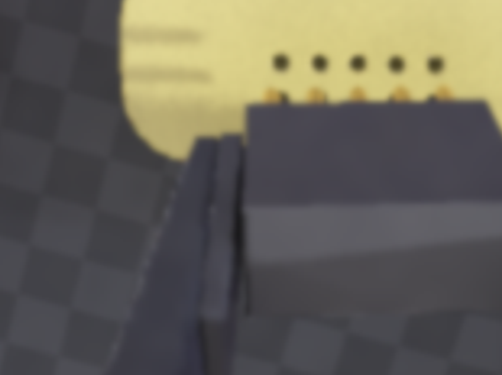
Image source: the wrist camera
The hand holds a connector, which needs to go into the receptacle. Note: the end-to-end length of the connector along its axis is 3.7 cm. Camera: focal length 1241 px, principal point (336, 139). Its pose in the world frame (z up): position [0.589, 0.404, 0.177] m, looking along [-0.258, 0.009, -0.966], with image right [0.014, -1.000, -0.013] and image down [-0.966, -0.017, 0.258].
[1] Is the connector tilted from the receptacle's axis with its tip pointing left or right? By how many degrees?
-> Left, 4°
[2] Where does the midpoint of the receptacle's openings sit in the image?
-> (357, 83)
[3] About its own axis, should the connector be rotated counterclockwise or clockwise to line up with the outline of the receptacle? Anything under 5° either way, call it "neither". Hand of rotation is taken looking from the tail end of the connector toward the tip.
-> neither
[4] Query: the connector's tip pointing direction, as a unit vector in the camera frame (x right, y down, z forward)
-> [-0.07, -0.37, 0.93]
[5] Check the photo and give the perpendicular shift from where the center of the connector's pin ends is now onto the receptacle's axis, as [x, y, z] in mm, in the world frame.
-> [0.0, 0.0, 0.0]
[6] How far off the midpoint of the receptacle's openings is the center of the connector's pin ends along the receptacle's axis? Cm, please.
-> Can't tell exactly when looking along the axis: about 1.4 to 3.1 cm. A look from the side would settle it.
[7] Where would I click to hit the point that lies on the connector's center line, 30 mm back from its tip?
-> (383, 225)
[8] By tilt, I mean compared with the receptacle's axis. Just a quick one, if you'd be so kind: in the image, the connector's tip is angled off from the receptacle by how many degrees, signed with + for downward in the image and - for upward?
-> -7°
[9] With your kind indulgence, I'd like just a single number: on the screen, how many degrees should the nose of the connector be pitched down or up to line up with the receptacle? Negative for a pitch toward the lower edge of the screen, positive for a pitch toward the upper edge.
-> -7°
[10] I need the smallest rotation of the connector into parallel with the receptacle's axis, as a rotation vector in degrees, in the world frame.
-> [-5, 7, 0]
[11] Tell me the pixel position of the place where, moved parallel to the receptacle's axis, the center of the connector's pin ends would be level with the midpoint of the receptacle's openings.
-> (357, 82)
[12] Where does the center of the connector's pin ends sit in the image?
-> (357, 114)
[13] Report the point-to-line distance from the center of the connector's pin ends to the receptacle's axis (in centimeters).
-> 0.0 cm
